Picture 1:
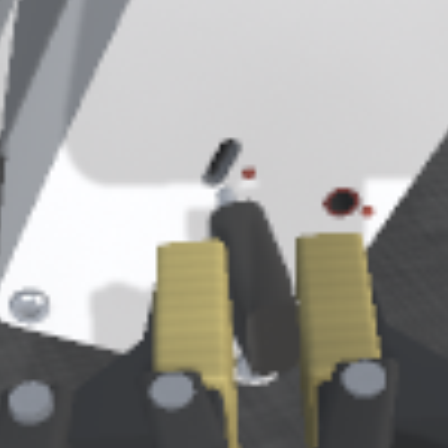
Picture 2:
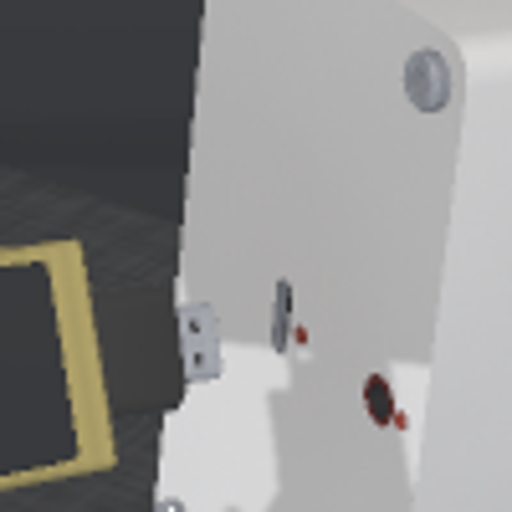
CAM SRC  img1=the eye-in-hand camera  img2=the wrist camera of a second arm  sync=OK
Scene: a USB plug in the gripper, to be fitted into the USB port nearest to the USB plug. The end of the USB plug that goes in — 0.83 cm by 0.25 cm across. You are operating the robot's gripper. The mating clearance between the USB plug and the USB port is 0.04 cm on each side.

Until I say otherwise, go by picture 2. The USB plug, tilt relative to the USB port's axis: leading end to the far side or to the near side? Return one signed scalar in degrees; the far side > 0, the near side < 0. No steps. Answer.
8
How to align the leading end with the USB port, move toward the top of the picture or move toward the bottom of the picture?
Up
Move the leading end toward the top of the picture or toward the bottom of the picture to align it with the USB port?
Up
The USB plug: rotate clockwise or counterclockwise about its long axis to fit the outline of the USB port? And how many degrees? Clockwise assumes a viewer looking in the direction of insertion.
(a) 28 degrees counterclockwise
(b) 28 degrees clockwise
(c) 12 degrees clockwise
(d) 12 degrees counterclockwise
b
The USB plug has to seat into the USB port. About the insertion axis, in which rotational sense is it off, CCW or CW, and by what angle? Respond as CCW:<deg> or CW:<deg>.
CCW:28
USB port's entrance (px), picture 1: (221, 163)
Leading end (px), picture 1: (225, 209)
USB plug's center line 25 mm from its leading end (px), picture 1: (269, 329)
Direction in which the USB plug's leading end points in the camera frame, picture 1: [-0.29, -0.68, 0.67]
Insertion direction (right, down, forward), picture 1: [-0.16, -0.73, 0.67]
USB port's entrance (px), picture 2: (281, 317)
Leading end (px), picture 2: (213, 340)
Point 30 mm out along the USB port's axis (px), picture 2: (38, 358)
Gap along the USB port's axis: 9 mm
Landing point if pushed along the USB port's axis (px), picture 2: (283, 328)
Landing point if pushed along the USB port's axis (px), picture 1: (221, 170)
